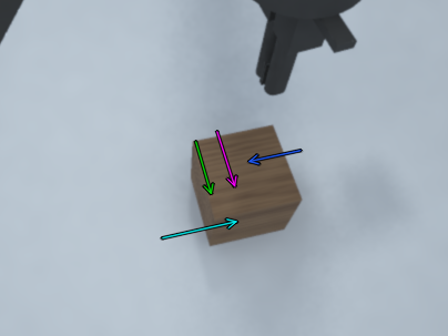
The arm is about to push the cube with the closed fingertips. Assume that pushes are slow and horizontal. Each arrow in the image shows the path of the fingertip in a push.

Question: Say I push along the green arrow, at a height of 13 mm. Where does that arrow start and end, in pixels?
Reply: From (195, 141) to (211, 193)

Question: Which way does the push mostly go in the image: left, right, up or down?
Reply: down

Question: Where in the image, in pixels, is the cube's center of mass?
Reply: (240, 187)

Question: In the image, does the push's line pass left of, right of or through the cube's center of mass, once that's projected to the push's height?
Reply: Left of it

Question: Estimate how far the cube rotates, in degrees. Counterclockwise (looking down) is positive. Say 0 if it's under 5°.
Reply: 34
